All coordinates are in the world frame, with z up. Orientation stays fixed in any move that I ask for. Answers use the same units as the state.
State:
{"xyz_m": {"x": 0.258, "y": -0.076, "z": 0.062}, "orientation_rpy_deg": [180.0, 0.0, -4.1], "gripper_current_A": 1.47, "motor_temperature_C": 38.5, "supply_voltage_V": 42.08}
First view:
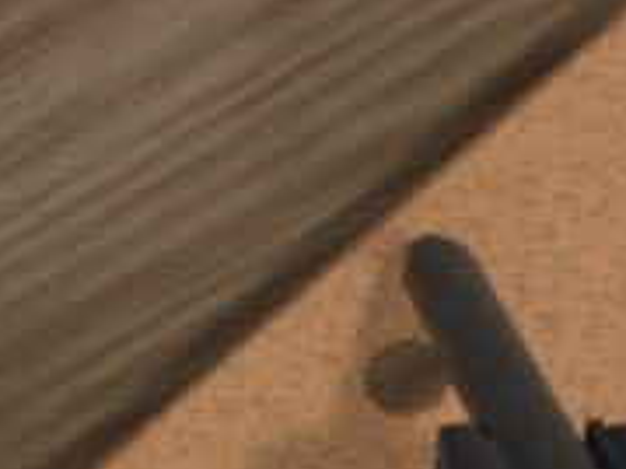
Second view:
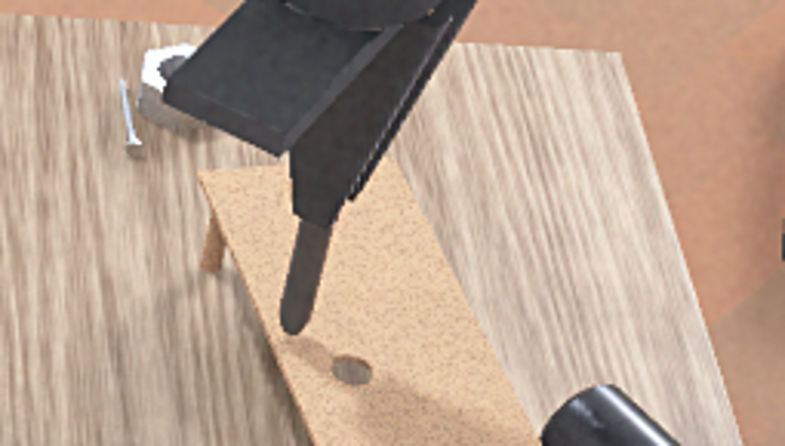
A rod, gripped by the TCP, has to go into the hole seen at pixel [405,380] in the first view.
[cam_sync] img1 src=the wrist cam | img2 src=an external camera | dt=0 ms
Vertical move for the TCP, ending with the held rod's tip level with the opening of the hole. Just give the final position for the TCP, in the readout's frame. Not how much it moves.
{"x": 0.258, "y": -0.076, "z": 0.060}
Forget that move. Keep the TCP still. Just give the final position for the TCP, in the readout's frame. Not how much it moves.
{"x": 0.258, "y": -0.076, "z": 0.062}
